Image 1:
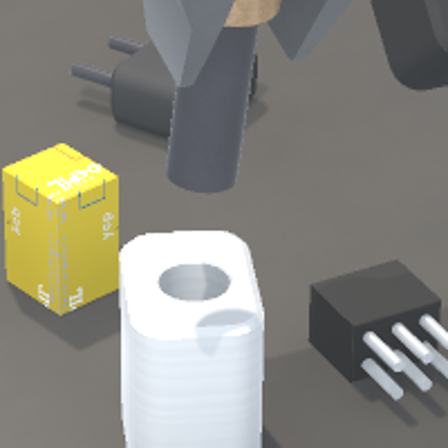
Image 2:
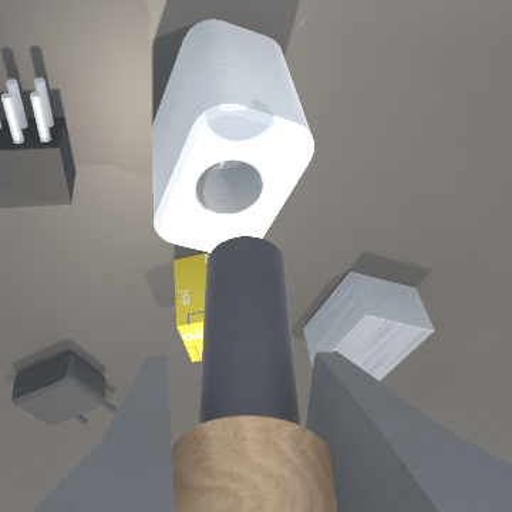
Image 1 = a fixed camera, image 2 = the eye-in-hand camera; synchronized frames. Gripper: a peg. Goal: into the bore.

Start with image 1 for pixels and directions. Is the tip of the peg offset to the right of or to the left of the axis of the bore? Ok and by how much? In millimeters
1.5 mm right

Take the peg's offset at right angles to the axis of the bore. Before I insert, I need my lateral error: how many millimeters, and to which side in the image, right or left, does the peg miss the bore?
1.5 mm, right

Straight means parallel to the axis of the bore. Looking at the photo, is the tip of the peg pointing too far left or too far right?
It's pointing too far left.

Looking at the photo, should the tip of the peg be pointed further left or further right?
It should be pointed further right.

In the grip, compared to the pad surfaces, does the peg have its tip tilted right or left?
Left

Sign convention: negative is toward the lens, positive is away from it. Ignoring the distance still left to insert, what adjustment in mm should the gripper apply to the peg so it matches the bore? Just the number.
3.2

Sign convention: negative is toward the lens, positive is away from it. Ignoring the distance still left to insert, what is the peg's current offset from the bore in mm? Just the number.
-3.2
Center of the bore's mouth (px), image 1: [194, 280]
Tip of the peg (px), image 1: [201, 174]
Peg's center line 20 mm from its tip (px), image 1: [211, 96]
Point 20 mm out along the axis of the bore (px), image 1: [194, 206]
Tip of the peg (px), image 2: [245, 265]
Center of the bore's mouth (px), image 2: [229, 189]
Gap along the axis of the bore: 30.2 mm
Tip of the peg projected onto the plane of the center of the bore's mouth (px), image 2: [230, 178]
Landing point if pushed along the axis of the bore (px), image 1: [200, 287]

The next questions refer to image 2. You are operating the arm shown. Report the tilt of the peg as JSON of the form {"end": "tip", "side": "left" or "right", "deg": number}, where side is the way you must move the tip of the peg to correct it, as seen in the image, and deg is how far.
{"end": "tip", "side": "left", "deg": 5}

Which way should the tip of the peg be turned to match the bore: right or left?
Left
